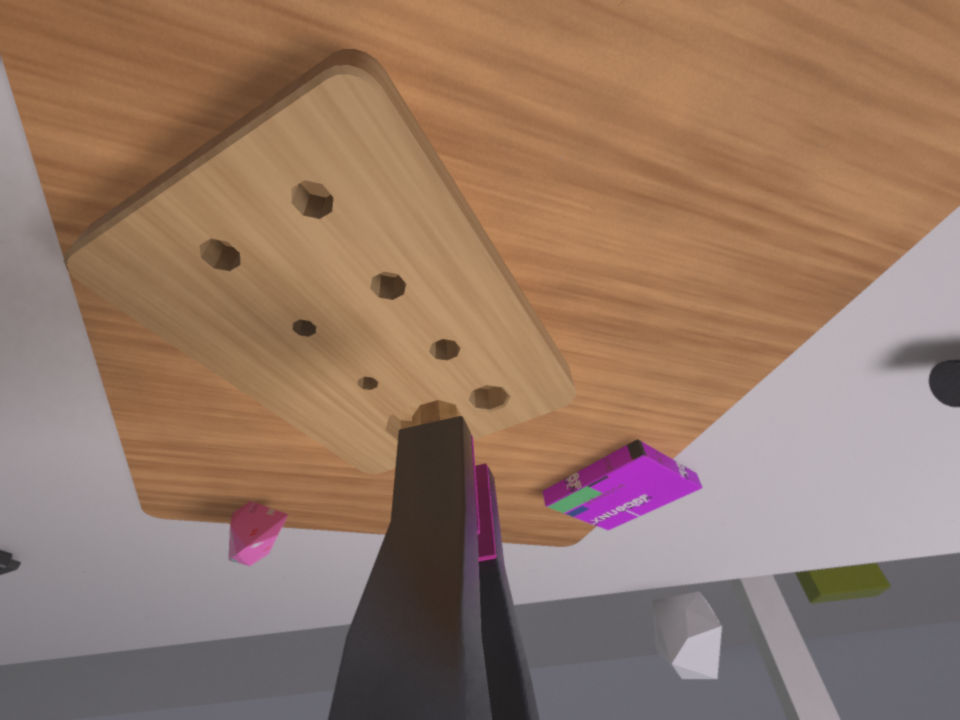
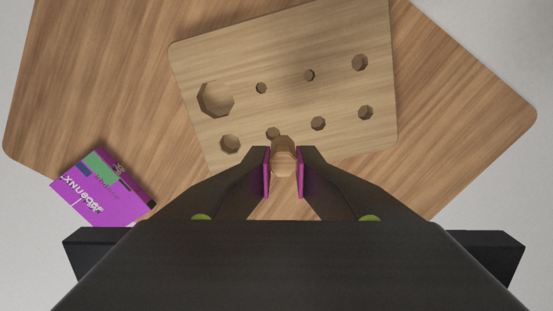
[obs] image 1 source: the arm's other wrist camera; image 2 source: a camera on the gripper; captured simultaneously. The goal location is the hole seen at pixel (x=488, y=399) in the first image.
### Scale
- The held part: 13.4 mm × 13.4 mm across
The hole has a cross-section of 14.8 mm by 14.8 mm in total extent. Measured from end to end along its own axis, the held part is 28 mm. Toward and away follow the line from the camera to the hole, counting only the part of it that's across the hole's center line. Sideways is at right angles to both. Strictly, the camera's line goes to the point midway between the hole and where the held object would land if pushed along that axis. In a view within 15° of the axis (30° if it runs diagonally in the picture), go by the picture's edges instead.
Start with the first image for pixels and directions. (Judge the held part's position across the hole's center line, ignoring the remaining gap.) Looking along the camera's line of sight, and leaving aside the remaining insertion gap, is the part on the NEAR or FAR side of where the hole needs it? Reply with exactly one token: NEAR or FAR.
NEAR
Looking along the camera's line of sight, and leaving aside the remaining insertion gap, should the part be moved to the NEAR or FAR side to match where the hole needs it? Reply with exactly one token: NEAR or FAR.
FAR
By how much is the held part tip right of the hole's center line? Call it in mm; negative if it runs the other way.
-17.7
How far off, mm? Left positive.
17.7 mm
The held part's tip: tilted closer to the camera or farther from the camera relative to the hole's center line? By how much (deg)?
farther, 2°
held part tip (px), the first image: (436, 413)
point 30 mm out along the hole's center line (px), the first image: (495, 466)
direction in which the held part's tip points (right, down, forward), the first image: [-0.12, -0.70, 0.71]
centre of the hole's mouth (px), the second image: (229, 144)
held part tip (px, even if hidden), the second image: (282, 145)
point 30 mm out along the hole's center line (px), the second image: (219, 157)
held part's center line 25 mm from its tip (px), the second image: (283, 163)
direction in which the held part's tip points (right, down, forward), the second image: [0.02, -0.39, 0.92]
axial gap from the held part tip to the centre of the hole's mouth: 32.0 mm
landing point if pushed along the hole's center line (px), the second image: (282, 132)
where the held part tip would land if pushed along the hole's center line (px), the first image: (435, 337)
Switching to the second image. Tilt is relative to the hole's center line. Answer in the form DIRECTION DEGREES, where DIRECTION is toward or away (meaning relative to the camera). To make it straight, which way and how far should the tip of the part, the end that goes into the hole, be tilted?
away 3
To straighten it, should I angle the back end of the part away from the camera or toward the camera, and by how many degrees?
Toward the camera, 3 degrees
